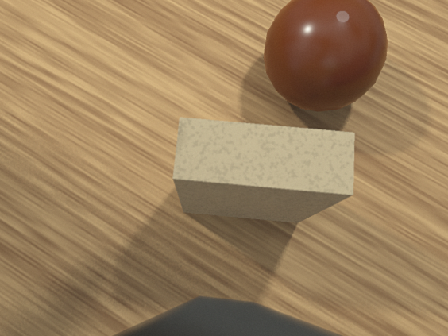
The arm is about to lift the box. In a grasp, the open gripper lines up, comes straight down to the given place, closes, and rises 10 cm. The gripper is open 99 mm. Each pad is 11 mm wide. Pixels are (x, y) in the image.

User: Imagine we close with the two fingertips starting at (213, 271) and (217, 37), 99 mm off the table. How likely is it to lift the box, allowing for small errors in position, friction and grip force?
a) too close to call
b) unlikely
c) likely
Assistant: a
